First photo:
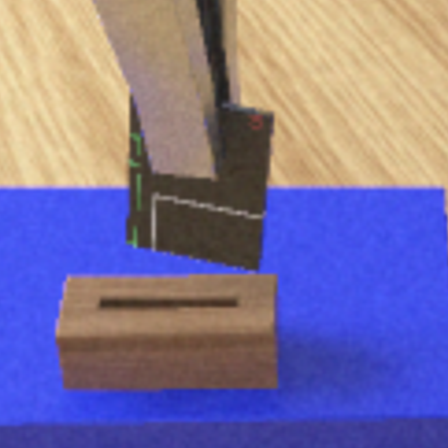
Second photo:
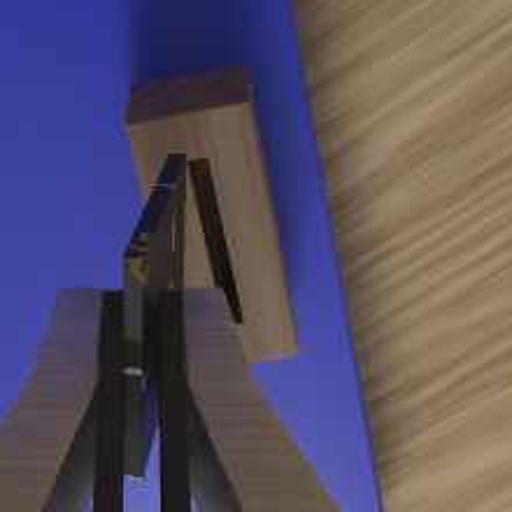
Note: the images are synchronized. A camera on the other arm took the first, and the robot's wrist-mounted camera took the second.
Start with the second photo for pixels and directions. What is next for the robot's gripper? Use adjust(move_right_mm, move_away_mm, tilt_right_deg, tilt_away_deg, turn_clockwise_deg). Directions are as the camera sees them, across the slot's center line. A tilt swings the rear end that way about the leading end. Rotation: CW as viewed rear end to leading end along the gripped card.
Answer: adjust(5.0, 3.5, 6, 5, -13)
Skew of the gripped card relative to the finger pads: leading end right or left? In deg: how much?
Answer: right, 9°
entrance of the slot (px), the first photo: (169, 303)
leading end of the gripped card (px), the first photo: (193, 256)
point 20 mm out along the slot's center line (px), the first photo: (160, 216)
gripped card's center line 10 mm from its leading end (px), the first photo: (196, 209)
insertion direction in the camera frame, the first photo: [-0.06, 0.76, 0.65]
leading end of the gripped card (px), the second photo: (176, 245)
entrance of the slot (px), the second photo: (216, 244)
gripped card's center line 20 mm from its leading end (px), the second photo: (151, 317)
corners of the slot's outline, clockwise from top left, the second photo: (186, 160), (207, 156), (244, 323), (223, 326)
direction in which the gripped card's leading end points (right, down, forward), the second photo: [0.16, -0.28, 0.95]
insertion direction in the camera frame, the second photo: [0.05, -0.36, 0.93]
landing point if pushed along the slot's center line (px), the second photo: (177, 219)
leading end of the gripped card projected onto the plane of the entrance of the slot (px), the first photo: (196, 287)
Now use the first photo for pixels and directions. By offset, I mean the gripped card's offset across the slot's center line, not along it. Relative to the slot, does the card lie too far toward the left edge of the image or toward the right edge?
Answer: It lies too far toward the right edge.
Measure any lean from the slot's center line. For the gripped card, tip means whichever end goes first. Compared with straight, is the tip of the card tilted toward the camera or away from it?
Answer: The tip is tilted 4° toward the camera.
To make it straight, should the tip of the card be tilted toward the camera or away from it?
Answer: The tip should be tilted 4° away from the camera.
